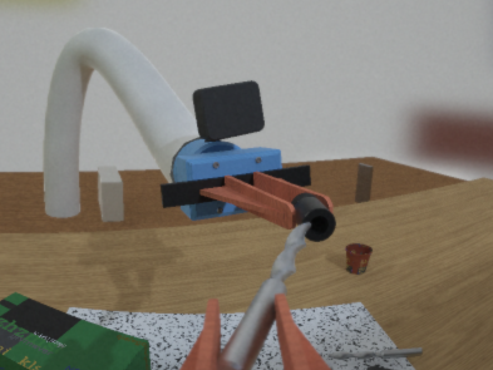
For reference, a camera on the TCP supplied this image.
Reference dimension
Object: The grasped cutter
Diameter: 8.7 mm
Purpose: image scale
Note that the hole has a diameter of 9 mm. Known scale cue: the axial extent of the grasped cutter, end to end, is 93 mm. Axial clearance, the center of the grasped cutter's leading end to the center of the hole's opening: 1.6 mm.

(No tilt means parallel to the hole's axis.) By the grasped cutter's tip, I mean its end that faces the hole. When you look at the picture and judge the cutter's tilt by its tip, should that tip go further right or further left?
The tip should go further left.
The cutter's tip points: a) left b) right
b
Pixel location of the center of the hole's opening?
x=318, y=225
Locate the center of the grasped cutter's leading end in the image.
x=303, y=228
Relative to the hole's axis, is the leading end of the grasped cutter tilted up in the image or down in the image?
up
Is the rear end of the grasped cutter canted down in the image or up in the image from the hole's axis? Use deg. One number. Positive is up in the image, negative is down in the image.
-6.3
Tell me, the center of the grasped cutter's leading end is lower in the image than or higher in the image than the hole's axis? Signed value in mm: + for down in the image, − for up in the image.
1
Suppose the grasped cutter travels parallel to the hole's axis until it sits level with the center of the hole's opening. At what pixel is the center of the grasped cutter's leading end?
x=302, y=227
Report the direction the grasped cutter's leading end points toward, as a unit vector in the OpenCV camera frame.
[0.36, -0.11, 0.93]
